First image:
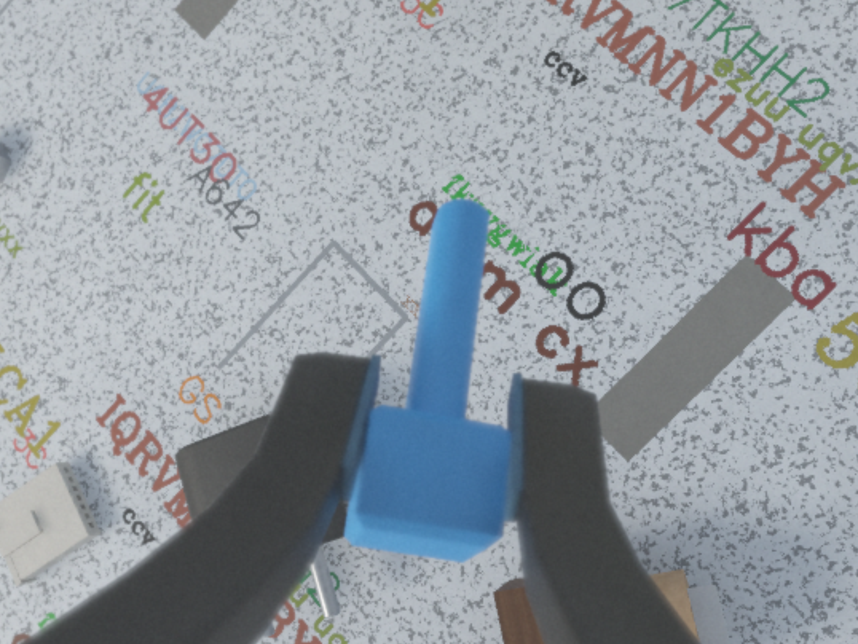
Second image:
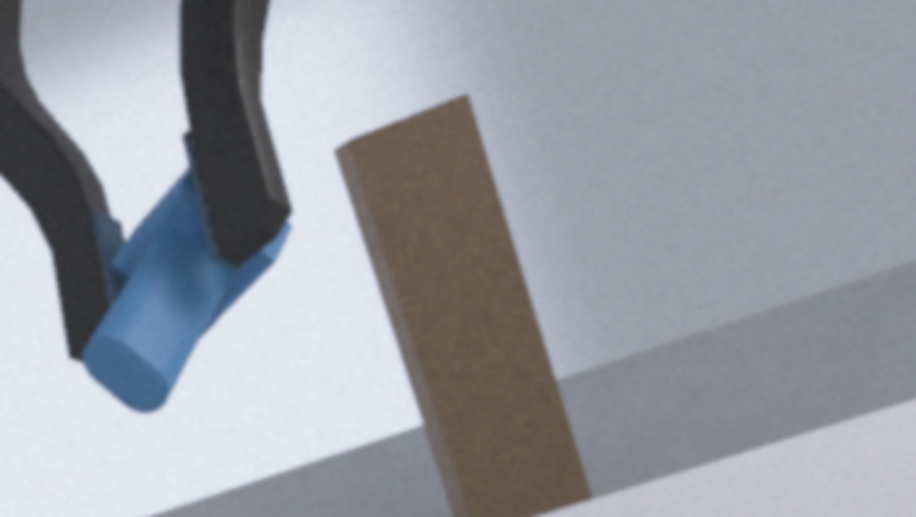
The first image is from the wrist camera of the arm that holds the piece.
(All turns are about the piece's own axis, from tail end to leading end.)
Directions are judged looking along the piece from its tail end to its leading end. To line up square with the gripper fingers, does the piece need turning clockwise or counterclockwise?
Counterclockwise
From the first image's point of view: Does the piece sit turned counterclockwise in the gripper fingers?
No
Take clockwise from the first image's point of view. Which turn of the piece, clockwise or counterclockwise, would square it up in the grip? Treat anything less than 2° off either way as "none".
Counterclockwise
